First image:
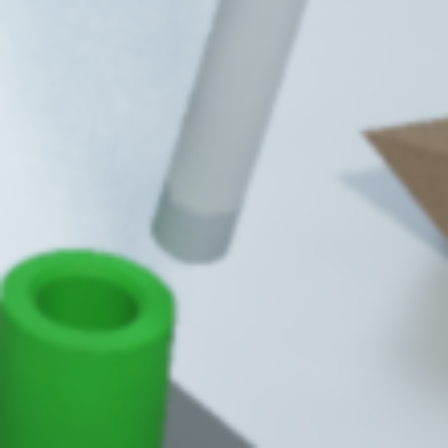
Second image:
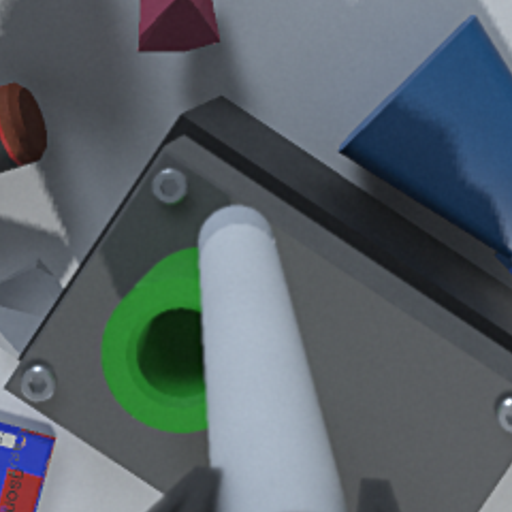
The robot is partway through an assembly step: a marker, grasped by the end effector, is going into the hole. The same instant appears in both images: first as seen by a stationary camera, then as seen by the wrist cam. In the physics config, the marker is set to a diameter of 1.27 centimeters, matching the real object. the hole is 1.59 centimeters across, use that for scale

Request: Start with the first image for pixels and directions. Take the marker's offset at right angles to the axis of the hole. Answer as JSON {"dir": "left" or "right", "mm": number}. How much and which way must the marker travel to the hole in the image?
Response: {"dir": "left", "mm": 14.6}
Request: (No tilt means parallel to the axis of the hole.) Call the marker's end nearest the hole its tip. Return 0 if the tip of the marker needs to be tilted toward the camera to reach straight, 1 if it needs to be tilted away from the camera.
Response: 0
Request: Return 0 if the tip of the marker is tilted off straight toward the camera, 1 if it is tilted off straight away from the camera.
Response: 1
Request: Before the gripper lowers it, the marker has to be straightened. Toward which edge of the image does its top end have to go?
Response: Left
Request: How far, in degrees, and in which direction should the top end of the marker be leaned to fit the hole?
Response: 8° to the left
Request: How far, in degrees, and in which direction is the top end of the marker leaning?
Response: 8° to the right
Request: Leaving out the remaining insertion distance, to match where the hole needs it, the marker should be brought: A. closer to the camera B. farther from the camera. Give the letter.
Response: A
